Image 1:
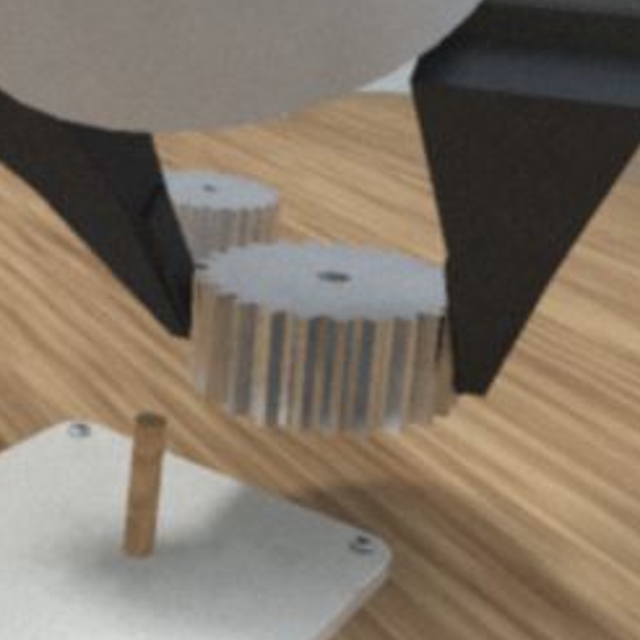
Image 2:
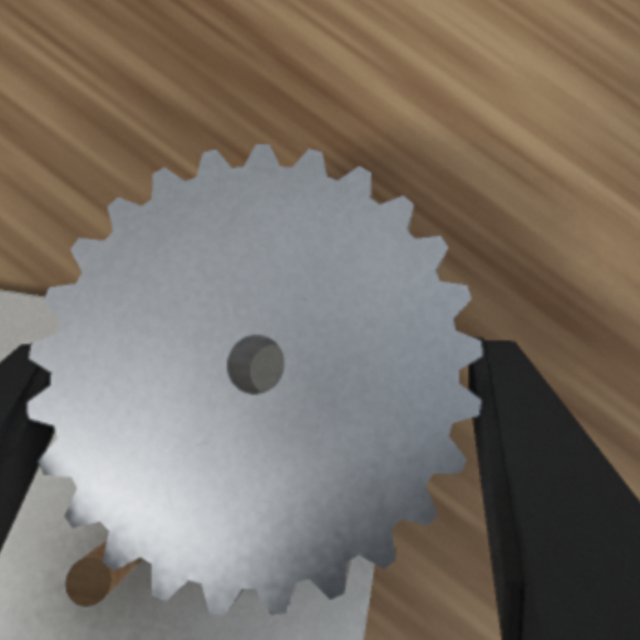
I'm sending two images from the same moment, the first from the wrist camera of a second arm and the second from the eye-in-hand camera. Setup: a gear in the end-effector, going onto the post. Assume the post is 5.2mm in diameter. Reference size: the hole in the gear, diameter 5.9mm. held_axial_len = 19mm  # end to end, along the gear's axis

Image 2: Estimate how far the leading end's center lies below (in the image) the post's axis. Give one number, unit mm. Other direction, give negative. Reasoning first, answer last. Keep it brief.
Leading end at (274, 370), post at (88, 581)
Gap along the axis ≈ 4.0 mm
Pushed straight on, it lands at (276, 370)
Its miss has a component of 210.2 px up in the image
Scale that way ≈ 9.03 px/mm
Offset = 210.2 / 9.03 = 23.3 mm
=> -23.3

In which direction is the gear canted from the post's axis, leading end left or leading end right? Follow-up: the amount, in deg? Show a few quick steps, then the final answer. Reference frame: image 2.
Leading end at (274, 370)
10 mm back along its center line: (265, 367)
If it were straight, that would be at (271, 368)
The difference has a component of 6.3 px left
At about 9.22 px/mm, that's 6.3 / 9.22 = 0.7 mm
Its rear end leans asin(0.7 / 10) = 4° that way, so its leading end points right
=> 4° right

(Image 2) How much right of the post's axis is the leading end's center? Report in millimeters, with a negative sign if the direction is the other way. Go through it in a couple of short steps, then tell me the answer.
Leading end at (274, 370), post at (88, 581)
Gap along the axis ≈ 4.0 mm
Pushed straight on, it lands at (276, 370)
Its miss has a component of 176.4 px right
Scale that way ≈ 8.53 px/mm
Offset = 176.4 / 8.53 = 20.7 mm
=> 20.7

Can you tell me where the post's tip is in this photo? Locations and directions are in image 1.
(151, 419)

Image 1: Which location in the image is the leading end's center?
(324, 381)

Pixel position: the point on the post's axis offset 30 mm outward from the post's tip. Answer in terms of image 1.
(169, 239)

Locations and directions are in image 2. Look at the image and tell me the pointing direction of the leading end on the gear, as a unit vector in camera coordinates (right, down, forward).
[0.00, 0.30, 0.95]

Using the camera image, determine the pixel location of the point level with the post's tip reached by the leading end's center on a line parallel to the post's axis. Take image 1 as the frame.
(321, 402)
